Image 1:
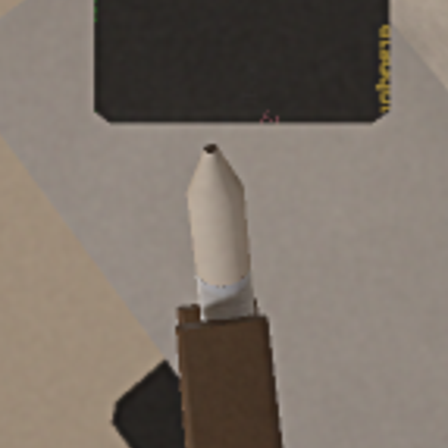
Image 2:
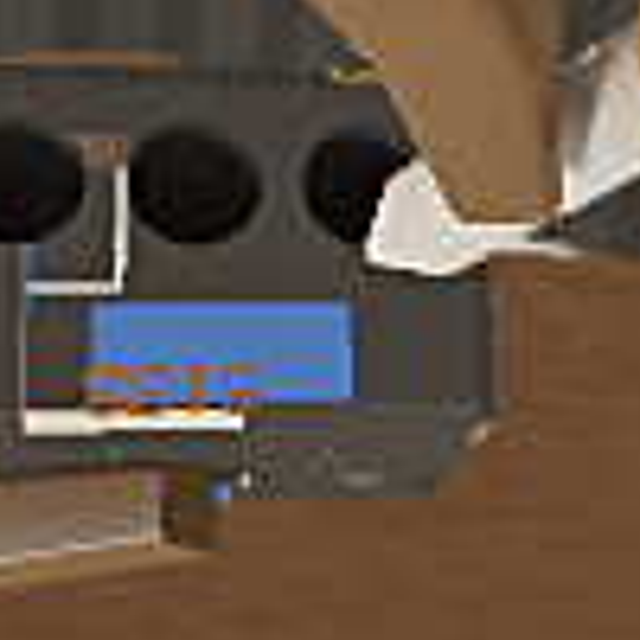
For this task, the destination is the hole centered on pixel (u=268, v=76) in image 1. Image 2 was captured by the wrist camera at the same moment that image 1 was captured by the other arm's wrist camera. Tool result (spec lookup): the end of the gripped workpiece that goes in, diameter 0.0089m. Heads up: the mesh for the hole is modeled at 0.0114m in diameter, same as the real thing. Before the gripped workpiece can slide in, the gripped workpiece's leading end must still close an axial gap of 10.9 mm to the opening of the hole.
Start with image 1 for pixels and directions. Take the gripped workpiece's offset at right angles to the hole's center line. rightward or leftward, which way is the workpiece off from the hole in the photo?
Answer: leftward
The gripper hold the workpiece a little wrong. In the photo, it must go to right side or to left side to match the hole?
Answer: Right side
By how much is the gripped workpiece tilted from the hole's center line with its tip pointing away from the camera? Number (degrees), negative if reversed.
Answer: -25
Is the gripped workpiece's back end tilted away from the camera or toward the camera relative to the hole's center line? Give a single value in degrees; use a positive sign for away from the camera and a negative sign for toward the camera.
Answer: 25
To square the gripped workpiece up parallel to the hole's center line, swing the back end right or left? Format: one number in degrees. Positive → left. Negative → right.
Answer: 4
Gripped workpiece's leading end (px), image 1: [211, 148]
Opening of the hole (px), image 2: [368, 184]
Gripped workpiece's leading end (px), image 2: [378, 250]
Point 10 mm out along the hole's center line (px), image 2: [379, 150]
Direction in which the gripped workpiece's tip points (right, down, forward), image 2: [-0.61, 0.32, 0.72]
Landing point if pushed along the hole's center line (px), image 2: [365, 282]
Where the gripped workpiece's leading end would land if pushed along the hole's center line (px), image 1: [211, 76]
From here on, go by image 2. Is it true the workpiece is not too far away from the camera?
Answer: Yes
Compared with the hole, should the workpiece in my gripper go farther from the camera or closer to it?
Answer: It should go farther from the camera.
